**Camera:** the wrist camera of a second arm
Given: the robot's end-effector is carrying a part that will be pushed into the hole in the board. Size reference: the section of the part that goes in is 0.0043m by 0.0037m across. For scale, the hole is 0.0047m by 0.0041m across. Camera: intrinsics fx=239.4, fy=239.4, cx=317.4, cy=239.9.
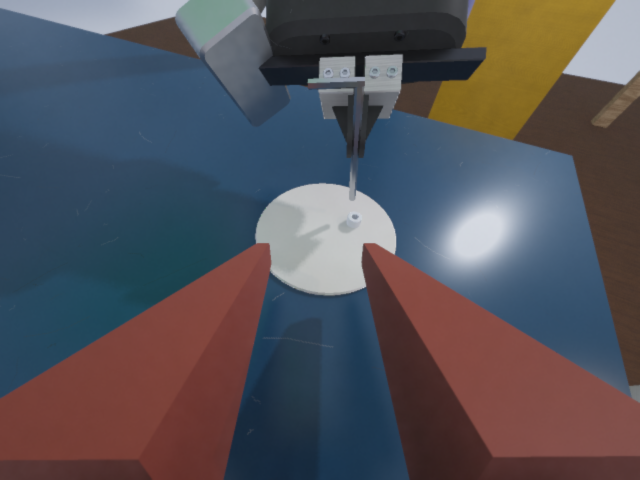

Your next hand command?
Tilt the part's back end 6° to the right and 3° nearer to the camera, pivoting on its tip. Turn it 6° anticlockwise, as seen from its back end. Shift the part 4.1 mm to the right and 6.6 mm nearer to the camera. Then slide it straight in.
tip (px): [352, 199]
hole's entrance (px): [354, 216]
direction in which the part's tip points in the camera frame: [0.06, 0.66, 0.75]
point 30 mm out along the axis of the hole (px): [363, 179]
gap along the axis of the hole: 8.1 mm
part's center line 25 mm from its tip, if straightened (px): [358, 166]
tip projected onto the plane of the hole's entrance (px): [350, 208]
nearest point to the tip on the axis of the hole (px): [356, 207]
